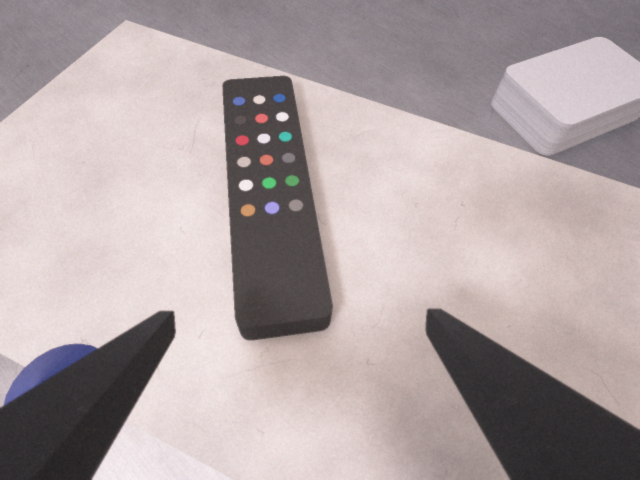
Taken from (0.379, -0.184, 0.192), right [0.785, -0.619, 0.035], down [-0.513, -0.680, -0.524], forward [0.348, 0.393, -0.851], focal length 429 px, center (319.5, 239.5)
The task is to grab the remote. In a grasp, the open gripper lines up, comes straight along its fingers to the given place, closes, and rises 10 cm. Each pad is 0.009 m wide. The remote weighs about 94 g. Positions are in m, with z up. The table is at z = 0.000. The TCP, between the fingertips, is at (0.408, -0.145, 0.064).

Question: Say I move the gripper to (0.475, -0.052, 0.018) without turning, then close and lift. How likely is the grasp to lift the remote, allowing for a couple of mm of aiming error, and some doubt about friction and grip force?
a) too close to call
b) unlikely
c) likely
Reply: a
